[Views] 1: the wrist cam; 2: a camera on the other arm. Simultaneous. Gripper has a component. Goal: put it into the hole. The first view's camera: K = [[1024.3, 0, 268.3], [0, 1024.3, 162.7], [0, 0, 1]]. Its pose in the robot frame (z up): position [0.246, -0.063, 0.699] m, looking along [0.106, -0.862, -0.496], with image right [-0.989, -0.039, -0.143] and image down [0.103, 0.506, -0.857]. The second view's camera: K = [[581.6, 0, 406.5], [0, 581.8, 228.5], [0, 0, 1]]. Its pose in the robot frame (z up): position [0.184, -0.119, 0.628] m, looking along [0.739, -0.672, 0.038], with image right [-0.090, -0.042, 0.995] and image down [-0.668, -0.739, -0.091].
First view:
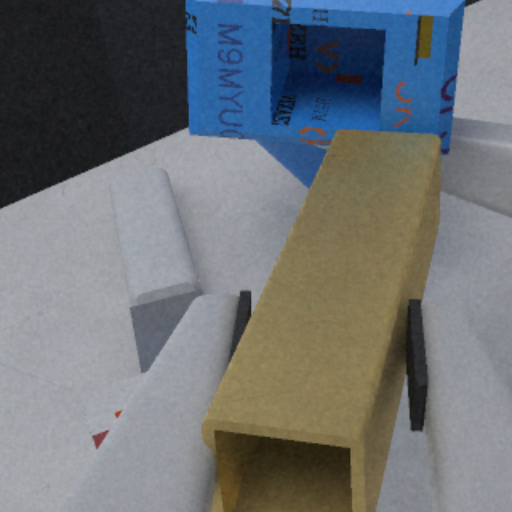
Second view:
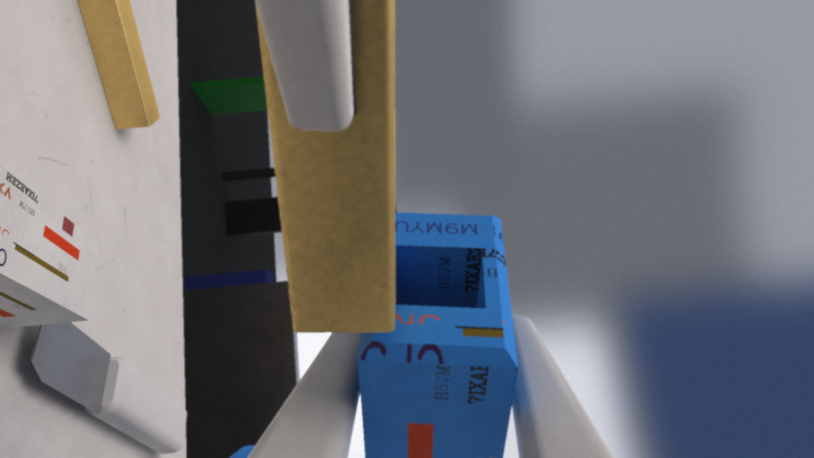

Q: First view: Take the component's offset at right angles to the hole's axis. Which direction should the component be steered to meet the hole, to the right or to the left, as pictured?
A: It should be steered to the left.

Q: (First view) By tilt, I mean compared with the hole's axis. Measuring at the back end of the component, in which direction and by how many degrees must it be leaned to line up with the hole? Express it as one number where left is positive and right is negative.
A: -6°

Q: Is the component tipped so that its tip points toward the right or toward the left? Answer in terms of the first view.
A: Its tip points toward the right.

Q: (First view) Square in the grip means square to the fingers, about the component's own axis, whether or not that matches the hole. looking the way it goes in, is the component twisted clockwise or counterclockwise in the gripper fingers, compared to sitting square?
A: counterclockwise

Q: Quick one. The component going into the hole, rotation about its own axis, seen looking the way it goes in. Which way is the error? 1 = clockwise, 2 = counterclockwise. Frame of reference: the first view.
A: 2

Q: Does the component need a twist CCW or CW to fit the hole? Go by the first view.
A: It needs a 4° twist CW.

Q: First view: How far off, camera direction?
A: 13.0 mm too far from the camera.

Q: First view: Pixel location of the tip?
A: (387, 178)

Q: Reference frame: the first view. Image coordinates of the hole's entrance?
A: (326, 78)

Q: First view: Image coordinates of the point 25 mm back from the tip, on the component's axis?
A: (356, 274)

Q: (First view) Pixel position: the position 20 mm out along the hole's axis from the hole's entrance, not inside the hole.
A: (310, 143)

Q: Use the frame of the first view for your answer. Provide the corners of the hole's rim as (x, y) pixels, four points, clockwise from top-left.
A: (272, 22), (386, 29), (378, 132), (270, 124)

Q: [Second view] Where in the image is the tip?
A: (347, 301)

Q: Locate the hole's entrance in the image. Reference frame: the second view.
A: (438, 274)

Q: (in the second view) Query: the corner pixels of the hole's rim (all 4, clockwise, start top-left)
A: (396, 245), (481, 248), (486, 308), (388, 304)

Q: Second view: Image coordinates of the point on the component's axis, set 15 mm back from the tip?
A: (342, 217)

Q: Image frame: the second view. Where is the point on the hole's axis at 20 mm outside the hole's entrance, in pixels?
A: (442, 173)

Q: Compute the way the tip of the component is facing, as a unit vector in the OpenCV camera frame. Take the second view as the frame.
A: [-0.01, 0.87, 0.50]

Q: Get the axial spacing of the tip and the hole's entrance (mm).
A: 1.9 mm

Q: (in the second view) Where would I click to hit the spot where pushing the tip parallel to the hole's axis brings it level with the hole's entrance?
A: (348, 310)

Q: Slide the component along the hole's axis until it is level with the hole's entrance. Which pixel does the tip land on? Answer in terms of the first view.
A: (388, 172)
